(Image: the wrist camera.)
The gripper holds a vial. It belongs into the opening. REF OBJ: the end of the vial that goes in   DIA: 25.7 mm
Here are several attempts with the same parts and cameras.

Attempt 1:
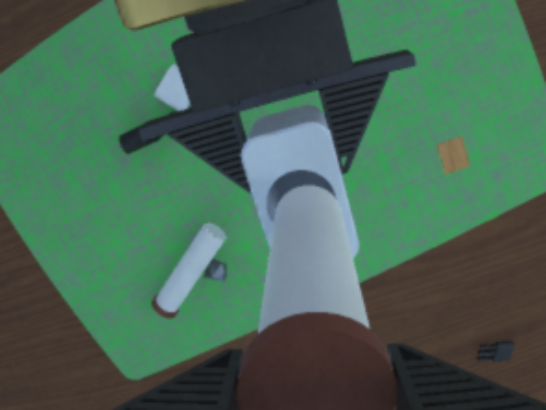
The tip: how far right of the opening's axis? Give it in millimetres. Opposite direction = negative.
2.5

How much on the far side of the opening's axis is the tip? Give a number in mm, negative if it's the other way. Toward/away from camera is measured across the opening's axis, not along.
-0.2

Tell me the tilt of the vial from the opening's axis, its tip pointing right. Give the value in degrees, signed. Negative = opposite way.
0

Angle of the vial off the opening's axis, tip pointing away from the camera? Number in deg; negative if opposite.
2

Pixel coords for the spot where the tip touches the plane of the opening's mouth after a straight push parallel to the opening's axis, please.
[307, 203]

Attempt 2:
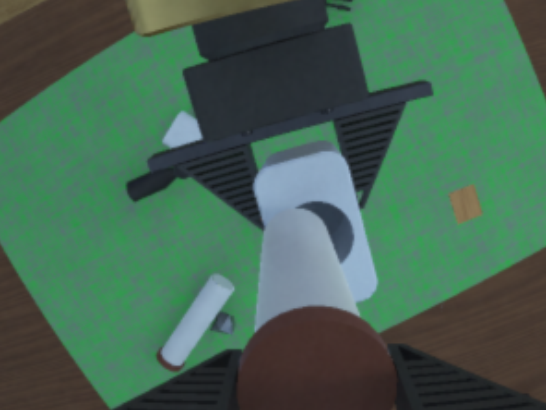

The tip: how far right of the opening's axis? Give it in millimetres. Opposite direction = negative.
-8.3

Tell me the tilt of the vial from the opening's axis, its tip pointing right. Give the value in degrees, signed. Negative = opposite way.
-3

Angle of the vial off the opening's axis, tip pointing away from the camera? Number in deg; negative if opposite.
0

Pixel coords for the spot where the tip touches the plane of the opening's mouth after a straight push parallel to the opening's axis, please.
[295, 238]

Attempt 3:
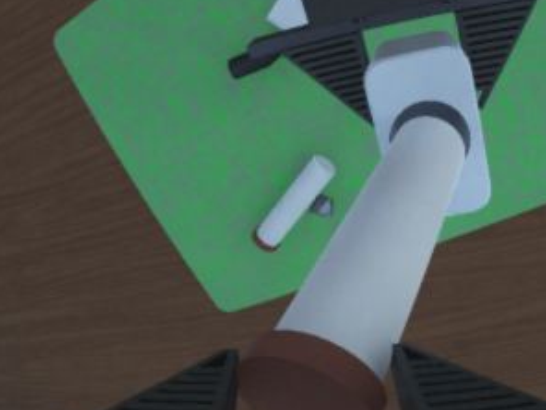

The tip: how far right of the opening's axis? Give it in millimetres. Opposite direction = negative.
-0.3

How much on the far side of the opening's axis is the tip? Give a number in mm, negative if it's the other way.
2.0

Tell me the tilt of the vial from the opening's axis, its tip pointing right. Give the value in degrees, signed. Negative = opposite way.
14

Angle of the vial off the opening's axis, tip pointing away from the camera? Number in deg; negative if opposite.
-8

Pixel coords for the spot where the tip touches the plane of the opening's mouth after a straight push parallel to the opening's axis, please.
[429, 145]
